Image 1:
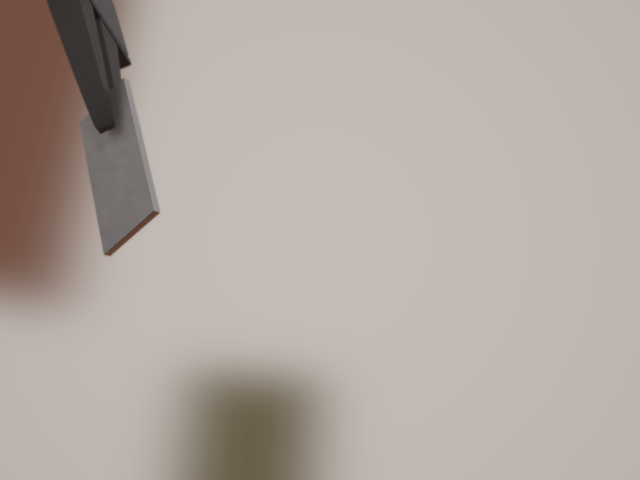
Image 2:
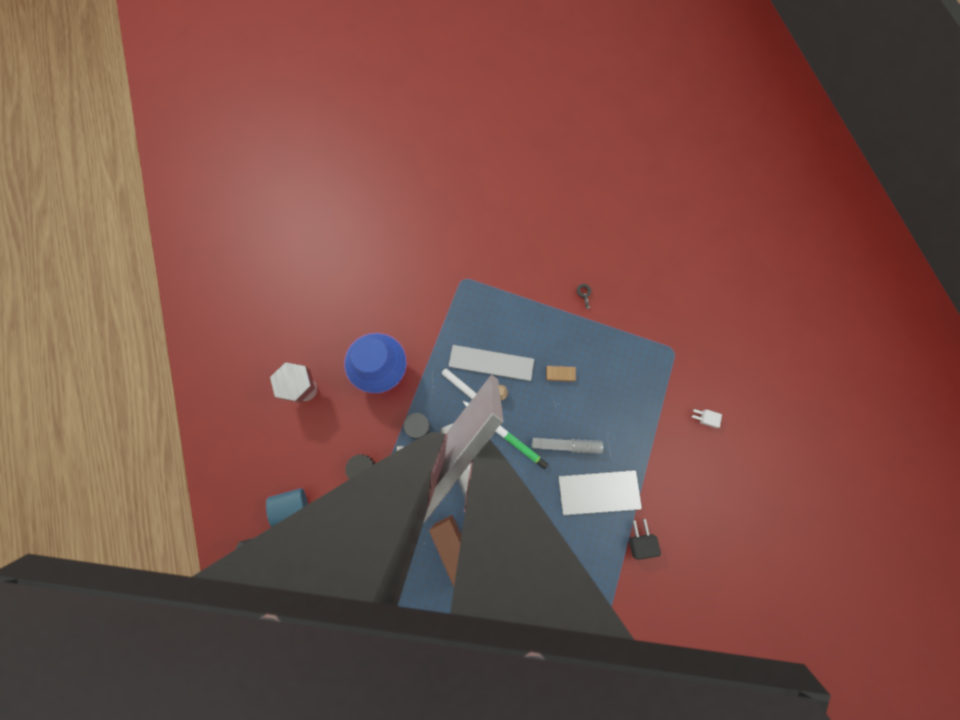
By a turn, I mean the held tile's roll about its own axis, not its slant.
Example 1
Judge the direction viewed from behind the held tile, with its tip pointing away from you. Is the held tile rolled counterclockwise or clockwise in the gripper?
Clockwise

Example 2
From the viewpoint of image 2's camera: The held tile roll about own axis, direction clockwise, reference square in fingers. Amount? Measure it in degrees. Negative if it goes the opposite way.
+30.0

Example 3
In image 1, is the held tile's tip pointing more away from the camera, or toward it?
Toward

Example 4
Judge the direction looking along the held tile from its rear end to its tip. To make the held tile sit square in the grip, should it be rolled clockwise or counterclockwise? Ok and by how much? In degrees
Counterclockwise, 30.0 degrees

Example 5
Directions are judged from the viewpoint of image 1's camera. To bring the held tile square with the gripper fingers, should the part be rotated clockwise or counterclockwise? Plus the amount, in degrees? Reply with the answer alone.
Clockwise, 30.0 degrees
